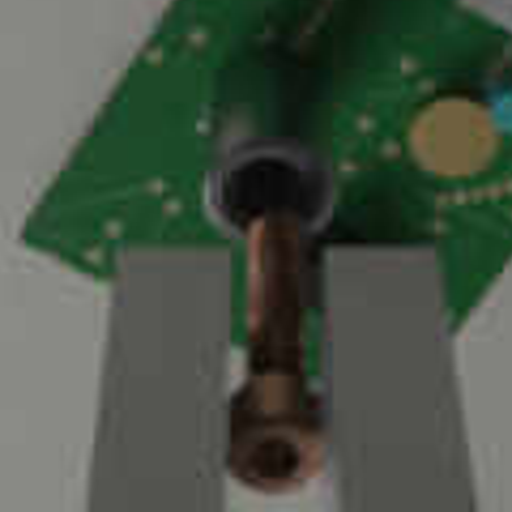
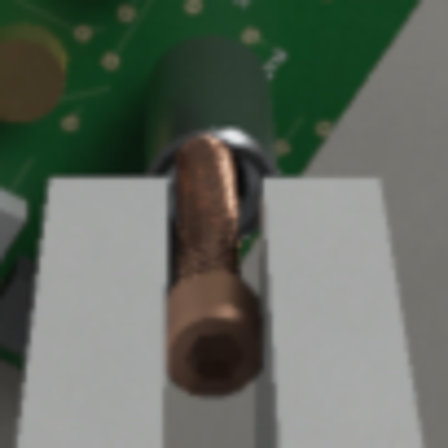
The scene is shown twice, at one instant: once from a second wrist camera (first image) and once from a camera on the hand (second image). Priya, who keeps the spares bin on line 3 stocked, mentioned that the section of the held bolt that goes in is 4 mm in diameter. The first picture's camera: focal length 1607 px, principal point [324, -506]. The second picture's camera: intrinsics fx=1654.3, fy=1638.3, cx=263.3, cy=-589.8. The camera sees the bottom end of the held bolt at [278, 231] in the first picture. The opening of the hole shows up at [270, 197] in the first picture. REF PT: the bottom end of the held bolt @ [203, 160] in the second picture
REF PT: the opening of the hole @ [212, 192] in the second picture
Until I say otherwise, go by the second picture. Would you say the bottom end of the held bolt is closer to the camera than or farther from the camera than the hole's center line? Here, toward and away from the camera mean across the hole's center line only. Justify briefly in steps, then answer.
The second picture: tip at [203, 160], hole at [212, 192]
The first picture: tip at [278, 231], hole at [270, 197]
Let g be the gap along the axis, d the offset away from the second picture's camera, and s the offset to the right in the second picture
s ≈ -0.5 mm
In the second picture it looks -2.1 mm out along the axis: 0.61 g + 0.8 d = -2.1
In the first picture it looks 2.3 mm out along the axis: 0.62 g - 0.78 d + 0.02 s = 2.3
Solving: g = 0.2 mm, d = -2.8 mm
Final answer: closer
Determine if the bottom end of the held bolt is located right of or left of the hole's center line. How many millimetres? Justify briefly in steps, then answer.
Tip at [203, 160], hole at [212, 192]
Gap along the axis ≈ 0.2 mm
Pushed straight in, it lands at [203, 158]
Its miss has a component of 7.6 px left
Scale that way ≈ 14.36 px/mm
Offset = 7.6 / 14.36 = 0.5 mm
Final answer: 0.5 mm left
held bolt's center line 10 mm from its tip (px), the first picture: [276, 343]
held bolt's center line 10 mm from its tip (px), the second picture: [208, 256]
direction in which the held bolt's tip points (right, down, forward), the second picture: [-0.07, -0.17, 0.98]
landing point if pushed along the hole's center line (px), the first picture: [278, 229]
